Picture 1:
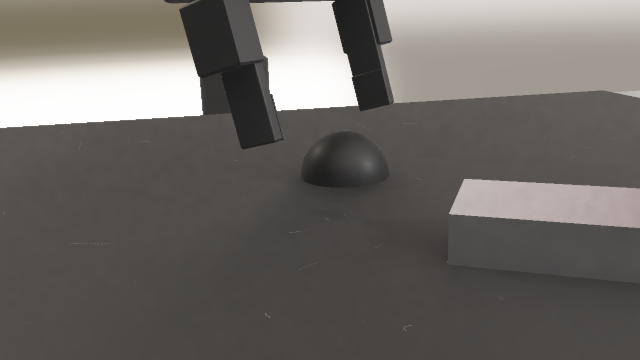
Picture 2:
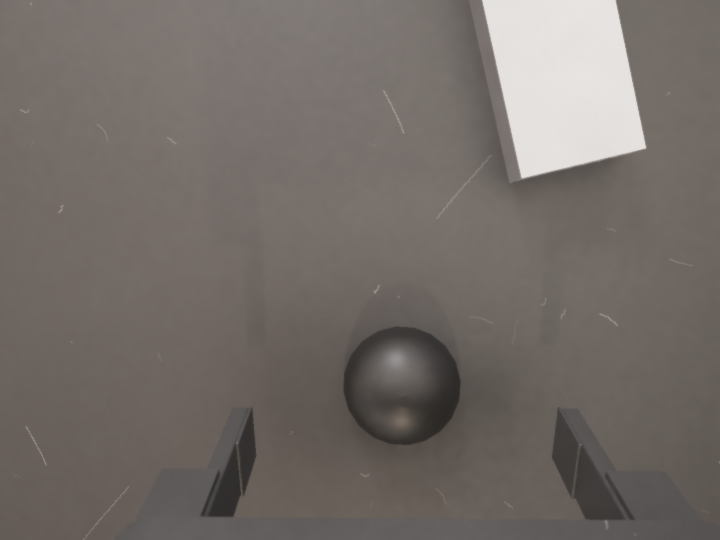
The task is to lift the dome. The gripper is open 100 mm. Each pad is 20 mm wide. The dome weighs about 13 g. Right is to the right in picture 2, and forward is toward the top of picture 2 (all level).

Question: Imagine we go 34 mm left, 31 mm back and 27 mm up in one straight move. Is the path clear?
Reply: Yes.
